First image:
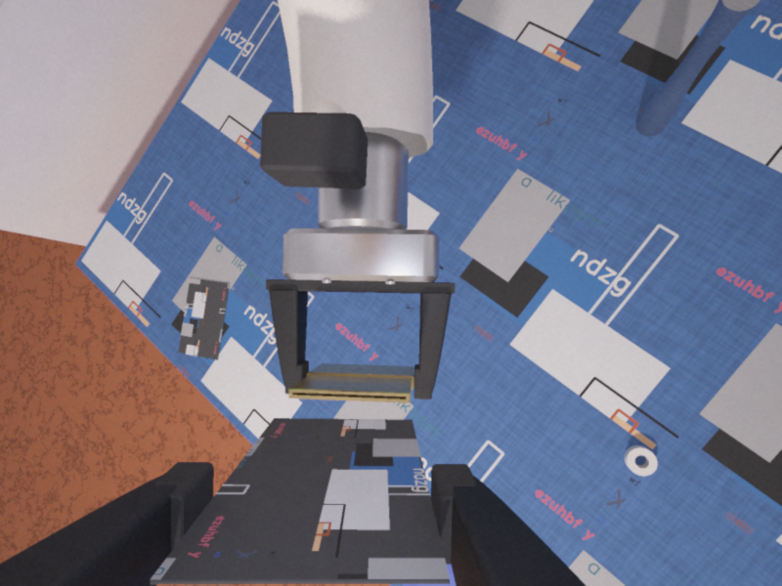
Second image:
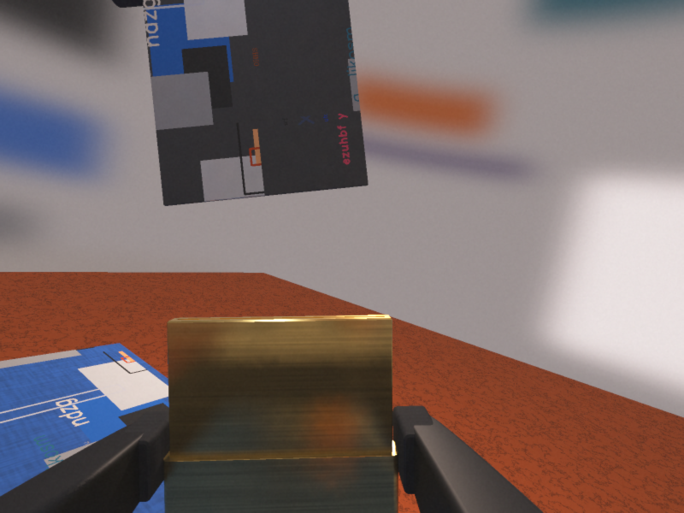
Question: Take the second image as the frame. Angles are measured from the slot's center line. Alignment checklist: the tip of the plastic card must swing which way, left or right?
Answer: left

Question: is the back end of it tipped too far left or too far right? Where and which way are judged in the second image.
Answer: left

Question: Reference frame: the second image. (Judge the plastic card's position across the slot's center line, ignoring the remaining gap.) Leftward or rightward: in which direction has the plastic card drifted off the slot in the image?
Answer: Leftward

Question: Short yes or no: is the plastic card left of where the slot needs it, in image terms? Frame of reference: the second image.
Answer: Yes

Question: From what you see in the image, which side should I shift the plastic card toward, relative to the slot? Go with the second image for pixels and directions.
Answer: The right

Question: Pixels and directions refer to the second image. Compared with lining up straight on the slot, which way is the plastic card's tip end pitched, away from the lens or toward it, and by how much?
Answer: Toward the lens, 3°

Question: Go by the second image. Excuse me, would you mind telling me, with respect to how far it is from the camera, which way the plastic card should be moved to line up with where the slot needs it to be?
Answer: Nearer the camera

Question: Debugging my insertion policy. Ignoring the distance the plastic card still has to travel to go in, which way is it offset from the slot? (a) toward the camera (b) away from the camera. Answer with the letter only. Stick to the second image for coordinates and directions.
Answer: b
